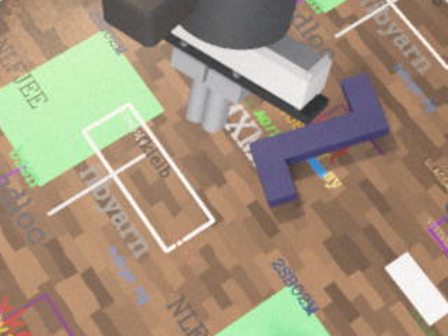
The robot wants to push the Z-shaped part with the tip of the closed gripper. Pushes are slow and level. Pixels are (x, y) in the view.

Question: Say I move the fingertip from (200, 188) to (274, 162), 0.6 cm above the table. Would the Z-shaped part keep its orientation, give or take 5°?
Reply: Yes
